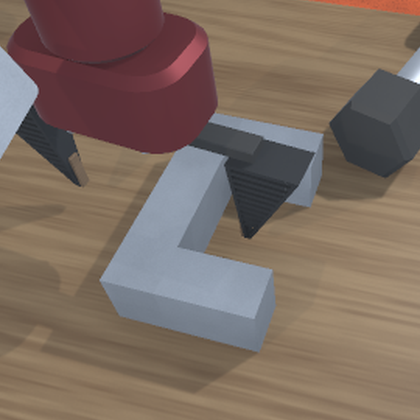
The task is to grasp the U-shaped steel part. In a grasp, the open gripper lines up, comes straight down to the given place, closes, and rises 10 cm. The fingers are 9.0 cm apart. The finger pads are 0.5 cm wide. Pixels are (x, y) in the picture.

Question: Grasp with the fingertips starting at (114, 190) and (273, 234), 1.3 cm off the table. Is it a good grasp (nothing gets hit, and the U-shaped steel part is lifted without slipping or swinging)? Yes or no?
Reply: Yes
